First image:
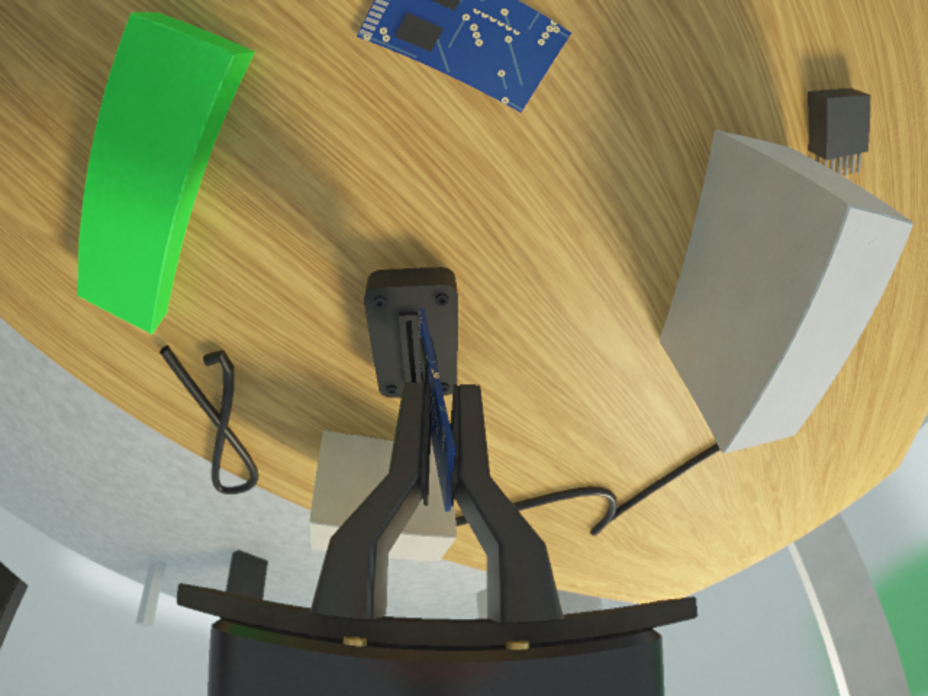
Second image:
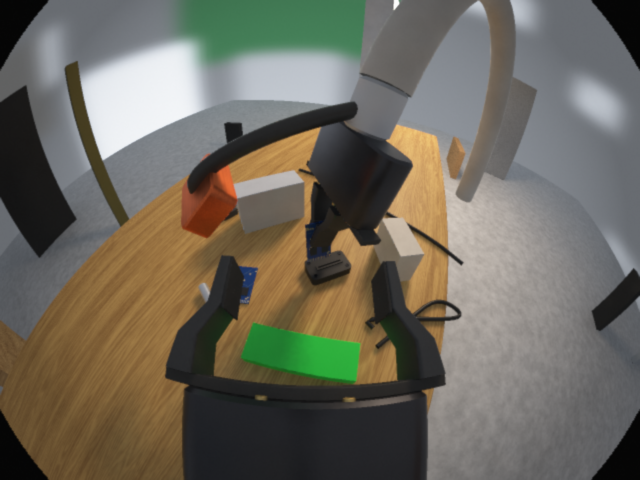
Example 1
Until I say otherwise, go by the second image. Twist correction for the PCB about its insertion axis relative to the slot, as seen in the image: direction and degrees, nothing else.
counterclockwise 2°
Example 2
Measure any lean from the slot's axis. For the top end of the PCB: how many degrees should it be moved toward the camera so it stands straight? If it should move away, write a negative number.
+6°
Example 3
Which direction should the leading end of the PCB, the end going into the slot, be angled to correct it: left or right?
left
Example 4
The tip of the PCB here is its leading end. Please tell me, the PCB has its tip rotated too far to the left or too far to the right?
Too far to the right.
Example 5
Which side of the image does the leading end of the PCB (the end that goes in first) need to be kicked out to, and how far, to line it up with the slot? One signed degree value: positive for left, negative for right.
3°
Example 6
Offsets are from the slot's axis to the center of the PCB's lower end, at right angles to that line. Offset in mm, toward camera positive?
2.2 mm
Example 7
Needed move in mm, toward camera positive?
-2.2 mm
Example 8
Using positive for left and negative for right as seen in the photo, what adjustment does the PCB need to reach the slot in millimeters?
-13.0 mm
